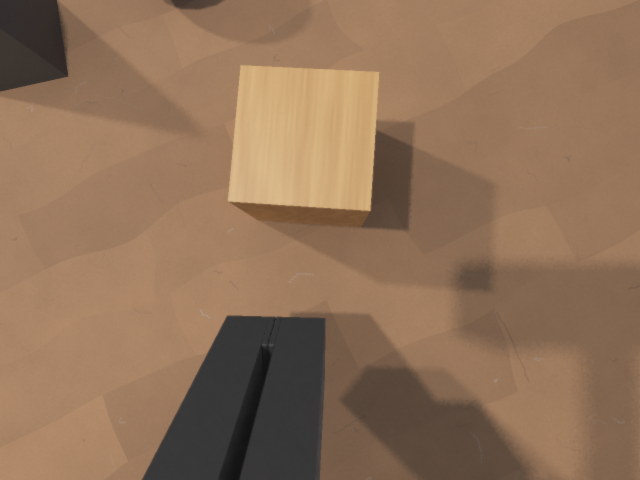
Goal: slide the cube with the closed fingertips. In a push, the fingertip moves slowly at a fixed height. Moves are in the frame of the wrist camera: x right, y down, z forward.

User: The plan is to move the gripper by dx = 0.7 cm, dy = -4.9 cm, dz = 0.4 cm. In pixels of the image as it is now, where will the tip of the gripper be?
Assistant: [300, 185]

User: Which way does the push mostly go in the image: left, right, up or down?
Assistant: up

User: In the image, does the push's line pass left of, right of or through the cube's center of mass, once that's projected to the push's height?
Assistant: Through it

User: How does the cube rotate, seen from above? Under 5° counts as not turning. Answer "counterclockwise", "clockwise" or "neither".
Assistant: neither

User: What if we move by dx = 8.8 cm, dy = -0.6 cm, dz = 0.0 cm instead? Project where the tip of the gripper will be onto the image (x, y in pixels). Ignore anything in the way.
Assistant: [562, 324]

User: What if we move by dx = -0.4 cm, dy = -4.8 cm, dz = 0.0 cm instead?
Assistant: [264, 187]
